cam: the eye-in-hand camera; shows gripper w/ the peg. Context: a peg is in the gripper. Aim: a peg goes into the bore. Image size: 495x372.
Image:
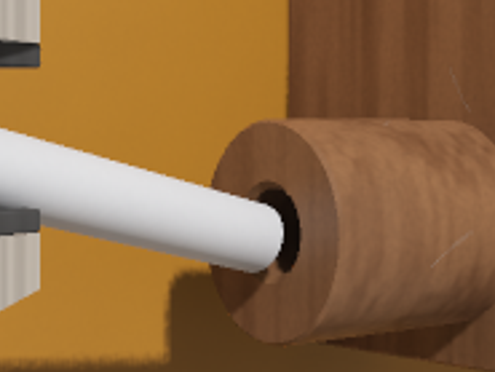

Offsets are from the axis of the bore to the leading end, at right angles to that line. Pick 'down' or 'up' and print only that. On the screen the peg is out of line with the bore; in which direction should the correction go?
up
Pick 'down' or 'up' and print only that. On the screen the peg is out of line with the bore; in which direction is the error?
down
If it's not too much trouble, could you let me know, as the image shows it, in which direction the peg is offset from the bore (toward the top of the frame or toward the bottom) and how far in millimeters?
Toward the bottom of the frame, 0.6 mm
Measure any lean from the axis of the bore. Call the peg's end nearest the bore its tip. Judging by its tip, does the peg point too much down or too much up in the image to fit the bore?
down
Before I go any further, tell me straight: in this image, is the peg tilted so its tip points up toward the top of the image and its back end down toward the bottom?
No
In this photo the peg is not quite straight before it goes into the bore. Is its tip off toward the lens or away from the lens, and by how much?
Away from the lens, 13.7°
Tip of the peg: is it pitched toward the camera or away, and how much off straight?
Away, 13.7°
